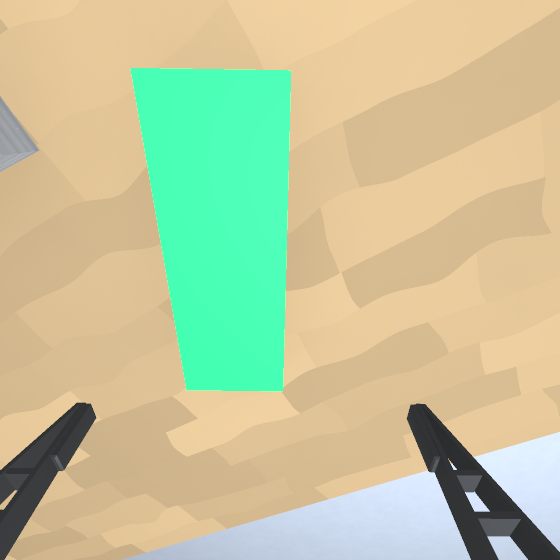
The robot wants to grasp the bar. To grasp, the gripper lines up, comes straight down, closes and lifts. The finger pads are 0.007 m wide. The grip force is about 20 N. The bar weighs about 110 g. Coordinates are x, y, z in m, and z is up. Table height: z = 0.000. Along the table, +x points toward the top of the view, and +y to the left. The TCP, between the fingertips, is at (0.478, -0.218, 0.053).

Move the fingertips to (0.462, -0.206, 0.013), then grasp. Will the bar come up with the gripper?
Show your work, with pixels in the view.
Open fingertips: (122, 363) and (345, 364)
Their height above the table: 0.013 m
Way in: clear.
The fingers overlap it by 0.008 m from their tips.
Width at the pads: 0.044 m
Once gripped, the pads press on it head-on.
Weight: about 110 g
Center of mass: (229, 258), 0.054 m horizontally from the middle of where it's gripped
The pads can hold that.
Answer: Yes.
